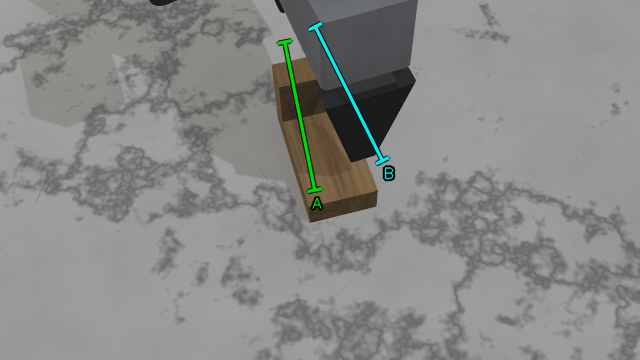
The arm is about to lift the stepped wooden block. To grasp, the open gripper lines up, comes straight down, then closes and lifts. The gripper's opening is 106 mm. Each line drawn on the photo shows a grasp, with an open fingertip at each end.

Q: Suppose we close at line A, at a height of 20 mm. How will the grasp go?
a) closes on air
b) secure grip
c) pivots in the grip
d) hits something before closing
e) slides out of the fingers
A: b
